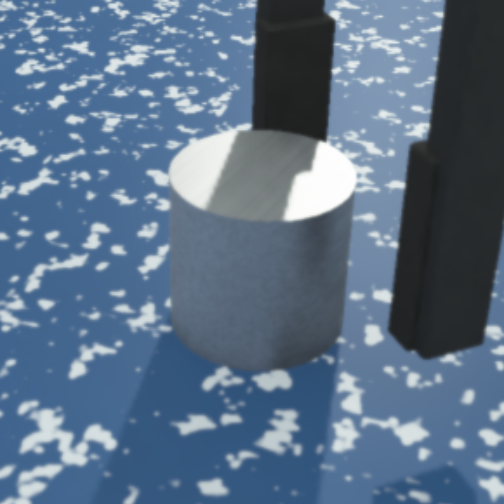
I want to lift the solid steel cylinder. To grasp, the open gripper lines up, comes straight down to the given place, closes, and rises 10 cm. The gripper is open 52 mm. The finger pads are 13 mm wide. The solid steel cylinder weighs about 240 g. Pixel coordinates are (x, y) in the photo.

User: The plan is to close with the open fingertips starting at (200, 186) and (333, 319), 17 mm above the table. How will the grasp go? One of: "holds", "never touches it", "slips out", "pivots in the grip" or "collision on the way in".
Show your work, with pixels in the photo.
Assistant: Way in: clear.
The fingers overlap it by 16 mm from their tips.
Width at the pads: 34 mm
Once gripped, the pads press on it head-on.
Weight: about 240 g
Center of mass: (259, 246), 0 mm horizontally from the middle of where it's gripped
The pads can hold that.
Answer: holds
